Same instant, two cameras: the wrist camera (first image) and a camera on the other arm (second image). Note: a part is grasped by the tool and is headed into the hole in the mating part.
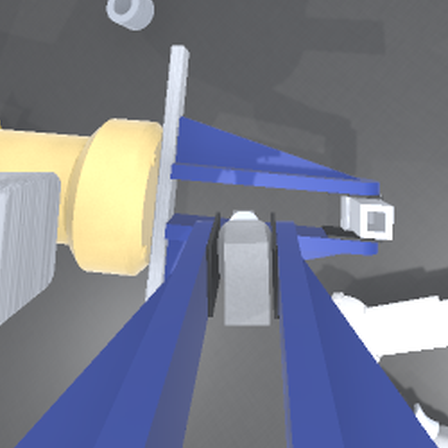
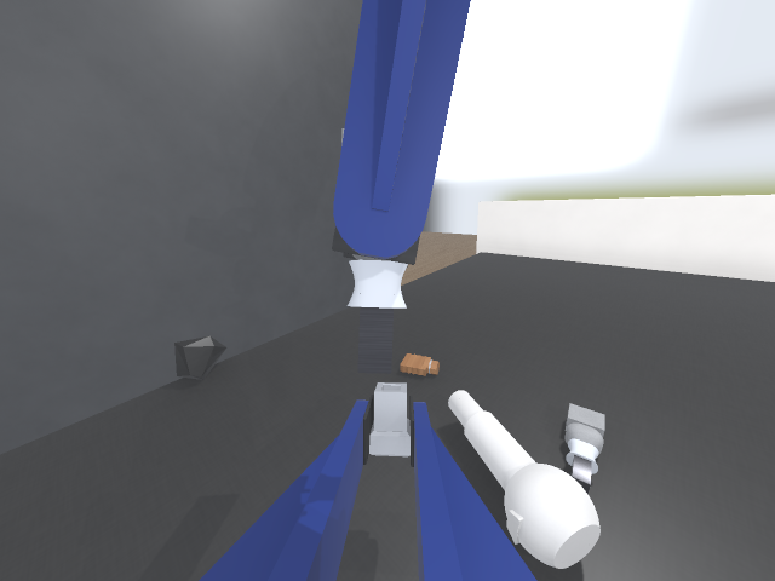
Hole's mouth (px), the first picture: (376, 221)
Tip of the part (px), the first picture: (243, 221)
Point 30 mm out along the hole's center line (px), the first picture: (410, 244)
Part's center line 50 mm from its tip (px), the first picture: (246, 281)
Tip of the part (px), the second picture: (374, 369)
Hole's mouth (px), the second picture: (391, 387)
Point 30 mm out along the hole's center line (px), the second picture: (391, 314)
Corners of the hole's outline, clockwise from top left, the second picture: (383, 384), (400, 384), (400, 390), (381, 389)
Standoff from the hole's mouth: 20 mm
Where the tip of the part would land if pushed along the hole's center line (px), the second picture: (374, 459)
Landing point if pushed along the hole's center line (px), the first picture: (241, 209)

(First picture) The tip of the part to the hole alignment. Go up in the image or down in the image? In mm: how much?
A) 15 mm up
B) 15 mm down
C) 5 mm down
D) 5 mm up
C

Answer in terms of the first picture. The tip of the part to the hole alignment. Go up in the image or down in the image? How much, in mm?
Down, 5 mm

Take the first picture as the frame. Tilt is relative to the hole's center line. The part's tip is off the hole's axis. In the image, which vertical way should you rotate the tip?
Down

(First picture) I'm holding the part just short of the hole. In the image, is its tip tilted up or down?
Up

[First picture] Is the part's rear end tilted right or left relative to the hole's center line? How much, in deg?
Left, 1°
